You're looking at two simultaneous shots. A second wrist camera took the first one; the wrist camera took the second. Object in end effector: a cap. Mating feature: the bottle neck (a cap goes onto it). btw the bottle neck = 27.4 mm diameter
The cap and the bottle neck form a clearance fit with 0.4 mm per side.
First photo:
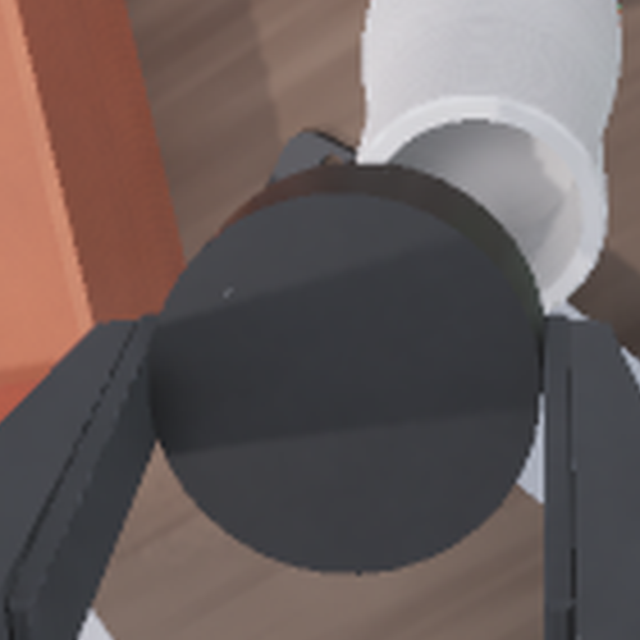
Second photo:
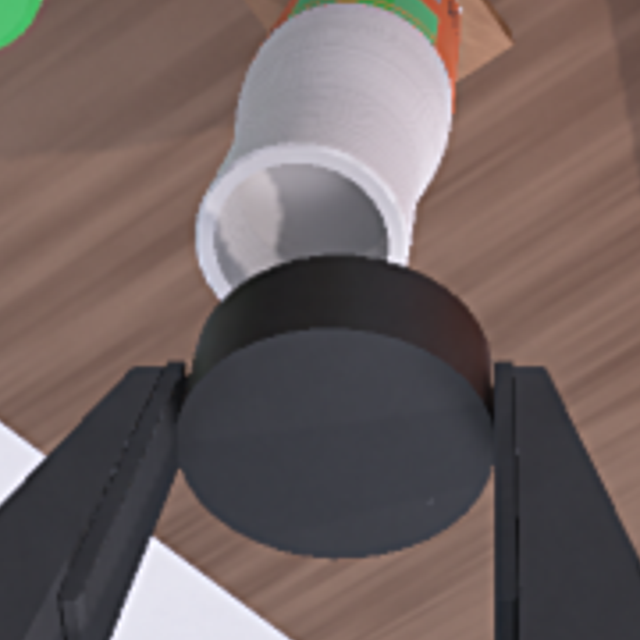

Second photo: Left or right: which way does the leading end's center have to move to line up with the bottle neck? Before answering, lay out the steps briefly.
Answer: Leading end at (344,370), bottle neck at (301,244)
Gap along the axis ≈ 27.4 mm
Pushed straight on, it lands at (368,259)
Its miss has a component of 69.0 px right
Scale that way ≈ 7.85 px/mm
Offset = 69.0 / 7.85 = 8.8 mm
=> Left
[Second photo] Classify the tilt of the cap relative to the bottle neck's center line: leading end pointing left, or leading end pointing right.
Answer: Left
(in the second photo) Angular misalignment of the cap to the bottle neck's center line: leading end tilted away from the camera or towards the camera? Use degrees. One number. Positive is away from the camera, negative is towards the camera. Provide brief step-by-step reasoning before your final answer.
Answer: Leading end at (344,370)
10 mm back along its center line: (338,438)
If it were straight, that would be at (333,422)
The difference has a component of 16.1 px away from the camera
At about 8.55 px/mm, that's 16.1 / 8.55 = 1.9 mm
Its tail end leans asin(1.9 / 10) = 11° that way, so its leading end points towards the camera
=> -11
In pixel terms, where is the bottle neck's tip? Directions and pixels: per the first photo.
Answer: (476,217)
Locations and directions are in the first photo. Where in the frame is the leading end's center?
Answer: (365,338)
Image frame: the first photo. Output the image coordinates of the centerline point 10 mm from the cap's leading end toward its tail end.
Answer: (347,379)
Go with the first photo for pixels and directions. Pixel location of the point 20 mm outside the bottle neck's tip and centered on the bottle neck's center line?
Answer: (467,316)
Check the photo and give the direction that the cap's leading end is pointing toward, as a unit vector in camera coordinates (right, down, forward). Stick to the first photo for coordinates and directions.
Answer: [0.03, -0.12, 0.99]
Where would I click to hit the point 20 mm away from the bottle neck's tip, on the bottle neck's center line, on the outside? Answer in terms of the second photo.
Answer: (275,320)
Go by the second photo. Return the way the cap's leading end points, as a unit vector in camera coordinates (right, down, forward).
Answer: [-0.03, -0.51, 0.86]
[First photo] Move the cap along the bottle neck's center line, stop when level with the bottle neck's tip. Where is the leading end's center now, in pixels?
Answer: (394,199)
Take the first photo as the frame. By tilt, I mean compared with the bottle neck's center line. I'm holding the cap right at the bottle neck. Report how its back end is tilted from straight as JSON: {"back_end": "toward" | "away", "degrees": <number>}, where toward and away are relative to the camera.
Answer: {"back_end": "toward", "degrees": 11}
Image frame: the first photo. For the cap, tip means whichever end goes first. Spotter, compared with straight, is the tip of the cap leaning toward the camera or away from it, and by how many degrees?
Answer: Away from the camera, 11°
